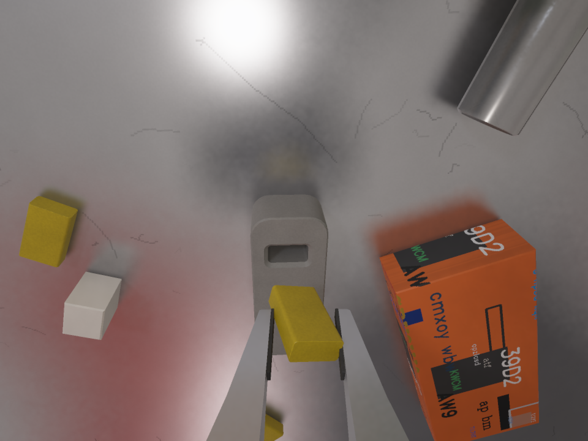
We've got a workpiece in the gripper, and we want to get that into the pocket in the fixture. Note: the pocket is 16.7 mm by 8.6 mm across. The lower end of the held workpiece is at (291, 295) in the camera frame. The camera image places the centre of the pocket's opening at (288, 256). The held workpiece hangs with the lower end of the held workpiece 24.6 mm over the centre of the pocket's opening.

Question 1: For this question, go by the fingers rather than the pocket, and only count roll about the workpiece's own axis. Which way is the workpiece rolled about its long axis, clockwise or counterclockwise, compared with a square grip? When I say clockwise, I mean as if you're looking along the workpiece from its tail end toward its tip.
clockwise
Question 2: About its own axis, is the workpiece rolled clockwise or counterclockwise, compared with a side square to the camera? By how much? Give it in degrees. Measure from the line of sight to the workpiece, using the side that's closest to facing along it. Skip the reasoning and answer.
33.3 degrees clockwise
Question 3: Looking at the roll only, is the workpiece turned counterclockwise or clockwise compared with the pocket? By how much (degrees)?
14.4 degrees clockwise
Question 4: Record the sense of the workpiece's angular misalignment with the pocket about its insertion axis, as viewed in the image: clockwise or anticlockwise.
clockwise
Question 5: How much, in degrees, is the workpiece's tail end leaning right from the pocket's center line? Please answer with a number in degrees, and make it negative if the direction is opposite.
12.1
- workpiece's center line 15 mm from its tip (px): (304, 323)
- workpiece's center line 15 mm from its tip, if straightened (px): (294, 325)
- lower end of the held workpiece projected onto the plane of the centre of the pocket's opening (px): (288, 255)
